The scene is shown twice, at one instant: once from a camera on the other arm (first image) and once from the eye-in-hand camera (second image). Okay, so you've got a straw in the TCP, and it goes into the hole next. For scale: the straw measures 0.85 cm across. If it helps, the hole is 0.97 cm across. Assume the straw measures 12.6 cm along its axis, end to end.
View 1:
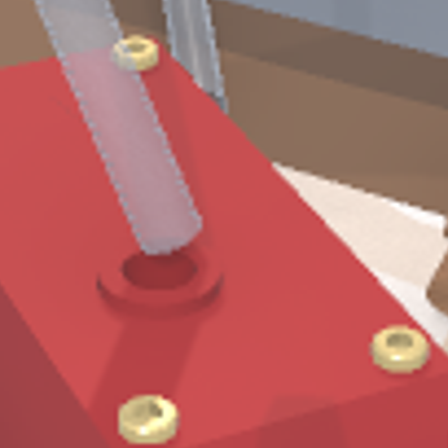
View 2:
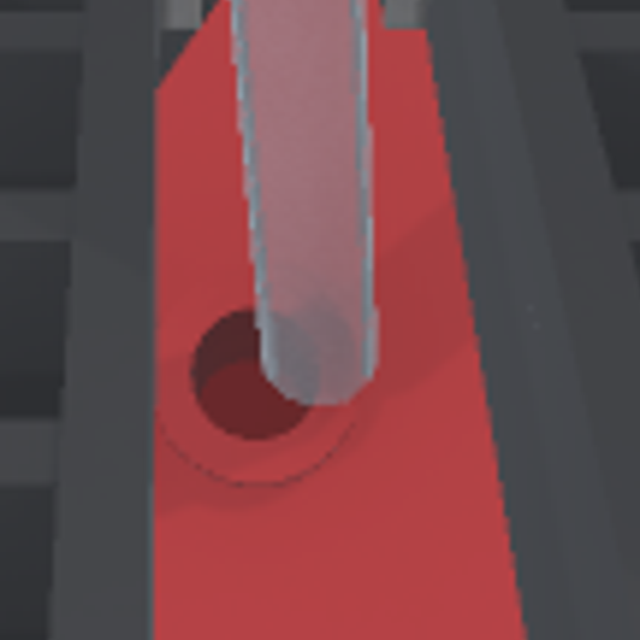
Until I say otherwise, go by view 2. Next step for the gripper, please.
Tilt the straw's upper end 3 degrees right and 24 degrees down in the image, pivoting on its tip. Move the straw 4.7 mm left and 1.1 mm down in the image. Then push it straight in.
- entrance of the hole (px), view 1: [159, 269]
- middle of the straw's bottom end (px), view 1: [172, 237]
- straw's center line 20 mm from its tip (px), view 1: [114, 101]
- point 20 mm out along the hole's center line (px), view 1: [160, 134]
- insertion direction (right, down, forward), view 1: [-0.04, 0.90, 0.44]
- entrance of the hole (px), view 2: [255, 373]
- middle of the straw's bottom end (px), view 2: [319, 355]
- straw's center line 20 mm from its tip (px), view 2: [309, 198]
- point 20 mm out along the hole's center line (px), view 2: [259, 335]
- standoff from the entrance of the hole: 1.9 mm
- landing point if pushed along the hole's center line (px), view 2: [318, 358]
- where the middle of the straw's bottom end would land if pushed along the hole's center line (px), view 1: [171, 249]
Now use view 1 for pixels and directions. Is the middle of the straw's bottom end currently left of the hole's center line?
no
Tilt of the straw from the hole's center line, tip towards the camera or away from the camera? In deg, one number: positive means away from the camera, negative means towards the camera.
-10
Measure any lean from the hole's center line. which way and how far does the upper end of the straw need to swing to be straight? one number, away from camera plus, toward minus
-10°
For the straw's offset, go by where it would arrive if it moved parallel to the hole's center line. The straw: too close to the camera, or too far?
Too far
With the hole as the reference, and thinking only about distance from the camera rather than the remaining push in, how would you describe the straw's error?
Further from the camera than the target
